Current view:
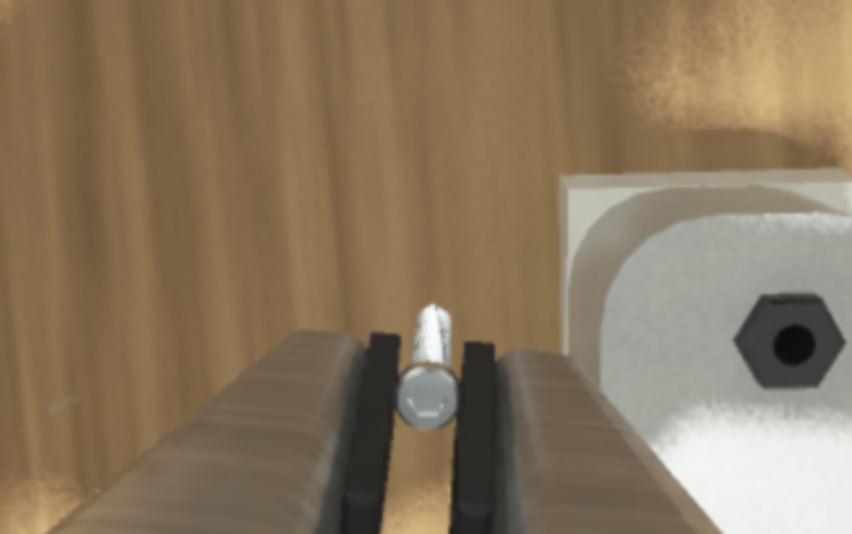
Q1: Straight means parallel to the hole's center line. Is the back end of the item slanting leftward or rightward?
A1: It slants leftward.
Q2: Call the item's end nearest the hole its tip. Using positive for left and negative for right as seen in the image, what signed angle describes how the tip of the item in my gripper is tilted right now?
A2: -5°
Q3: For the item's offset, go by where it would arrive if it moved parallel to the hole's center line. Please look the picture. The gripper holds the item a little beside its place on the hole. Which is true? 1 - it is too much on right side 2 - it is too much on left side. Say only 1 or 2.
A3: 2
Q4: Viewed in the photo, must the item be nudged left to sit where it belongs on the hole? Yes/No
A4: No
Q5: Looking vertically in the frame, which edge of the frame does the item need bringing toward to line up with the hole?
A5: The bottom edge
